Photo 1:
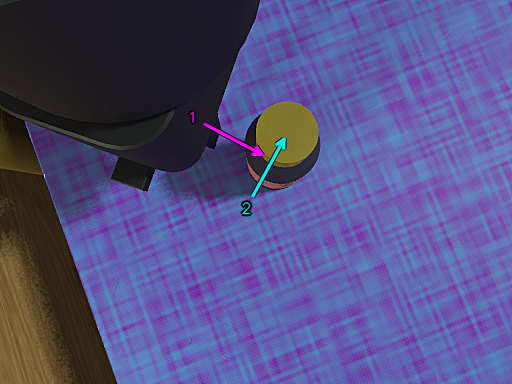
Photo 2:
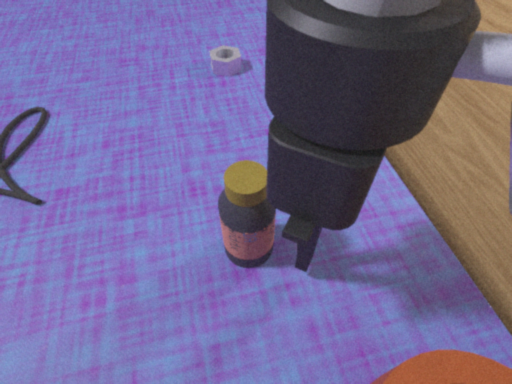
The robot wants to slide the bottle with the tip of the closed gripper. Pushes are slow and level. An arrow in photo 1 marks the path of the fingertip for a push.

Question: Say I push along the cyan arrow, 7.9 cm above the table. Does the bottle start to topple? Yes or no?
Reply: Yes
